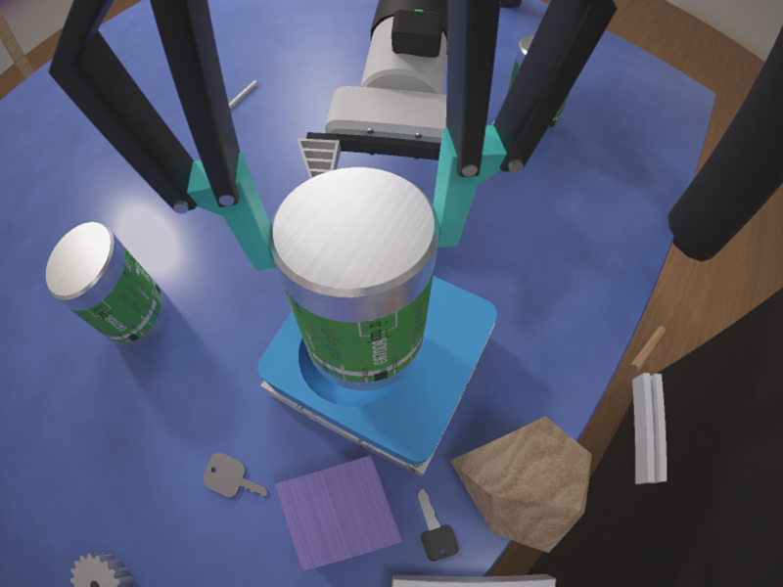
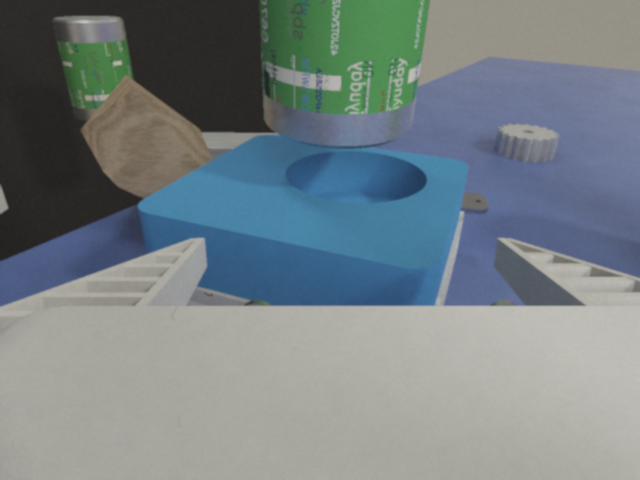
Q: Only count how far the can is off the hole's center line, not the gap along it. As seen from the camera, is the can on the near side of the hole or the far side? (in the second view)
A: near
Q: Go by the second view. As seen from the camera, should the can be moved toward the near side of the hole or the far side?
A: far
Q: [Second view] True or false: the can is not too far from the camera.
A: True
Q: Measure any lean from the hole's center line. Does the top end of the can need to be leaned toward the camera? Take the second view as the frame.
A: No
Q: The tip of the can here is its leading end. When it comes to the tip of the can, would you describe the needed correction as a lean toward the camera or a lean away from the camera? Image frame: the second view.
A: Toward
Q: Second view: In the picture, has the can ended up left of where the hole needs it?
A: Yes
